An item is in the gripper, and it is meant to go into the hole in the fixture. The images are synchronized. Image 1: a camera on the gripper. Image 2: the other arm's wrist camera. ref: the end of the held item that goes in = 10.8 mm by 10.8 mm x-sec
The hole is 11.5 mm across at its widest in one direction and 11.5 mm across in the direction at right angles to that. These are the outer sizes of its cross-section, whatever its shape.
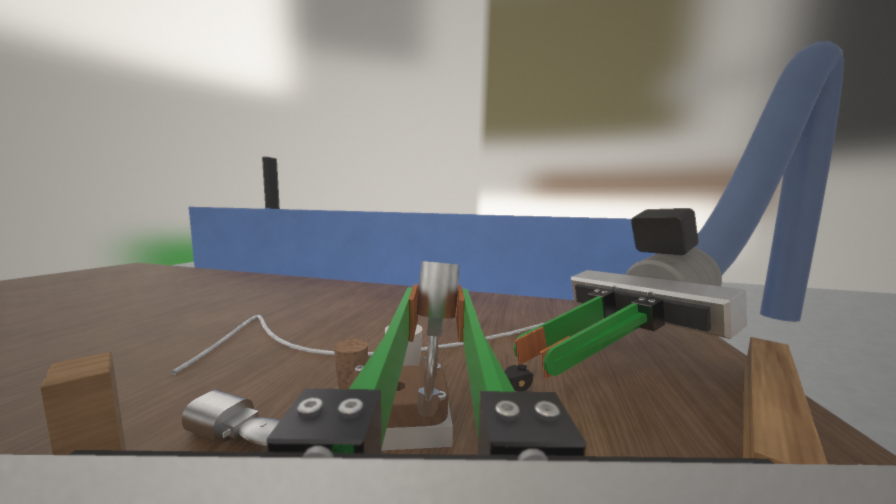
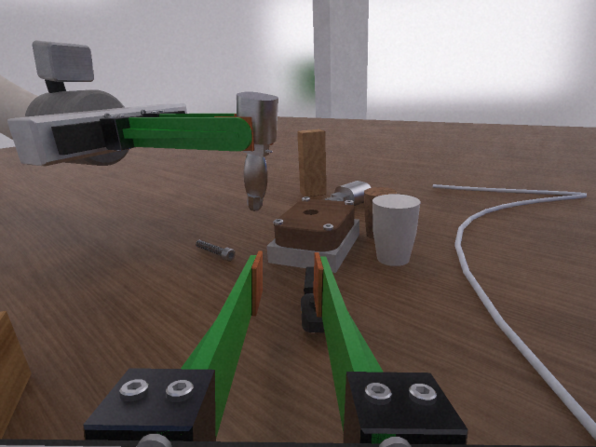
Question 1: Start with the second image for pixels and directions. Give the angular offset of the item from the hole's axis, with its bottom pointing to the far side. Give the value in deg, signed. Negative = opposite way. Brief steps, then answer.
If it were straight, the item would be seen about 72° from end-on
It's seen about 62° from end-on
Its back end leans 72 - 62 = 10° to the near side, so its bottom points to the far side
Final answer: 10

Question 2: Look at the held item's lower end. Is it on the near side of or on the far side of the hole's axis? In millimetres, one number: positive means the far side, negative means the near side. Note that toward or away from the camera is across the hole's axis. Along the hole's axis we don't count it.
-0.1

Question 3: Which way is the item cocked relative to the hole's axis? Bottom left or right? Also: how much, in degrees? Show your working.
Bottom at (254, 208)
50 mm back along its center line: (256, 143)
If it were straight, that would be at (248, 140)
The difference has a component of 8.7 px right
At about 1.47 px/mm, that's 8.7 / 1.47 = 5.9 mm
Its back end leans asin(5.9 / 50) = 7° that way, so its bottom points left
Final answer: left, 7°
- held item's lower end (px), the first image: (426, 413)
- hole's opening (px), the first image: (396, 386)
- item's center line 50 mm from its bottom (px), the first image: (435, 319)
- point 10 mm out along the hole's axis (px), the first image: (396, 371)
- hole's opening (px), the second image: (310, 212)
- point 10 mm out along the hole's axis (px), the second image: (310, 199)
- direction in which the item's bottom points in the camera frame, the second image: [-0.08, 0.86, 0.50]
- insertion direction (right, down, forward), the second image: [0.05, 0.93, 0.36]
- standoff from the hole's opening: 5.6 mm
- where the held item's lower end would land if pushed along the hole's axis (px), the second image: (255, 215)
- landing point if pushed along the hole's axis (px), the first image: (426, 422)

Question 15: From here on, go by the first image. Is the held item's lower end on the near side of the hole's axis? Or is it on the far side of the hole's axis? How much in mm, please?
near side, 37.8 mm

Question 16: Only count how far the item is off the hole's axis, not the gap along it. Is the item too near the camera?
Yes

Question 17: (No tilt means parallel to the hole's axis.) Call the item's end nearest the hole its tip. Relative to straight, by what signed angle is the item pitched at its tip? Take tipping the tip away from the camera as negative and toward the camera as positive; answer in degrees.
+10°
